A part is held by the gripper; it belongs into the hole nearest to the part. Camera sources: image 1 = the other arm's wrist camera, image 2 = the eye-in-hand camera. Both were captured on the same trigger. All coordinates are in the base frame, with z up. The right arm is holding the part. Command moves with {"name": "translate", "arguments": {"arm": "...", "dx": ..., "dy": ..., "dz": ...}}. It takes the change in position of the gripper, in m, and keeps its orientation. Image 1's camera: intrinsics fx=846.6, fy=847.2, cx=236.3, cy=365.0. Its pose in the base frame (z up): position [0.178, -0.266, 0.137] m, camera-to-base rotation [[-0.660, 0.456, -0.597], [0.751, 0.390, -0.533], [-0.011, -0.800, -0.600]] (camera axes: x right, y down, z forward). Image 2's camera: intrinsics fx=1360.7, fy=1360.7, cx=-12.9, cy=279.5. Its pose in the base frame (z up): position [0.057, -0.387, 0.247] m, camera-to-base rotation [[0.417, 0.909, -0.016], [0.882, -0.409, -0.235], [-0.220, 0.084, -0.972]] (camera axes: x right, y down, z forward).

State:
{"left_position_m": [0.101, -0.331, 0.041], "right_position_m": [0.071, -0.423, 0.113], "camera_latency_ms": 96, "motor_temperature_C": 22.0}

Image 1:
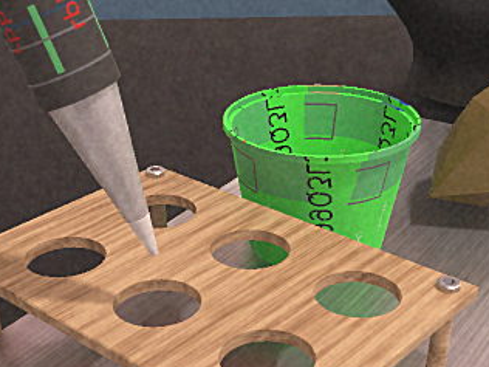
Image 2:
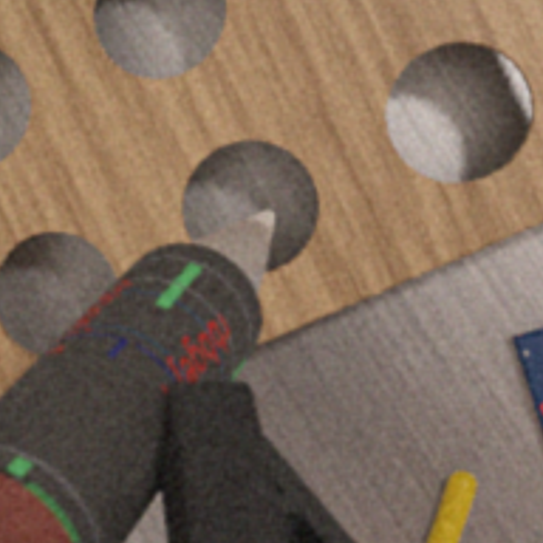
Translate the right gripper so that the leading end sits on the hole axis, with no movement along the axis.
{"name": "translate", "arguments": {"arm": "right", "dx": -0.002, "dy": -0.003, "dz": 0.000}}

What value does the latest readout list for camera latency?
96 ms

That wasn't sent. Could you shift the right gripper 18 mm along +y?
{"name": "translate", "arguments": {"arm": "right", "dx": 0.000, "dy": 0.018, "dz": 0.000}}
